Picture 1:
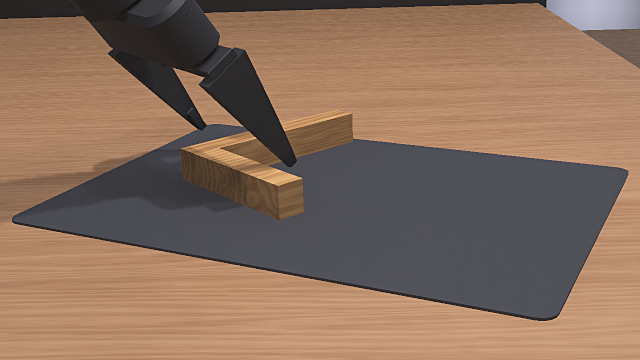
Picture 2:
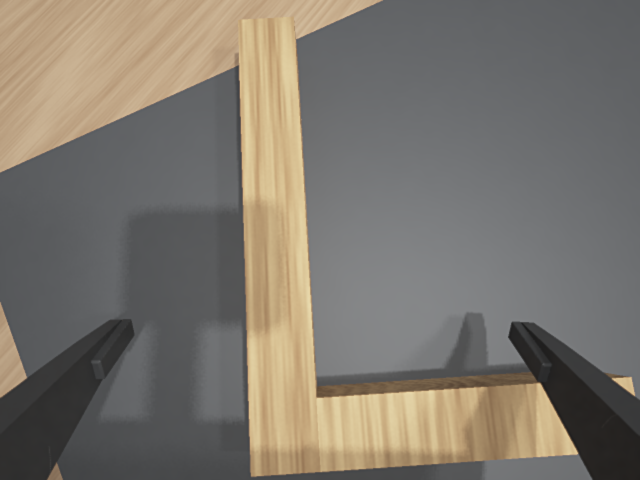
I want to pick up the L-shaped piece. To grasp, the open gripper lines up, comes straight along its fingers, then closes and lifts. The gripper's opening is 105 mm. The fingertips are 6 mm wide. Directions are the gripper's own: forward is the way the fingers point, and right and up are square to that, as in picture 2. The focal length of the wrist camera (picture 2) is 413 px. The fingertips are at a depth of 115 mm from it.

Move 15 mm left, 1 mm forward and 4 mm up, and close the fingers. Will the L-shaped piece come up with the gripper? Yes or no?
Yes
